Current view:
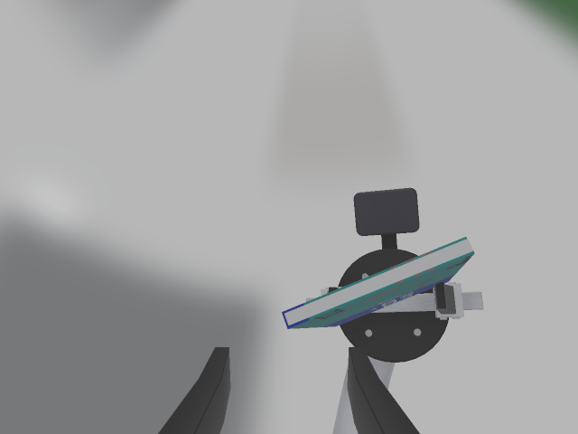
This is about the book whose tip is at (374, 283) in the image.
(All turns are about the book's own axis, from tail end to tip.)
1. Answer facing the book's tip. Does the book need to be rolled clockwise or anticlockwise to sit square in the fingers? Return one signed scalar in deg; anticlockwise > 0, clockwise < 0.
-19
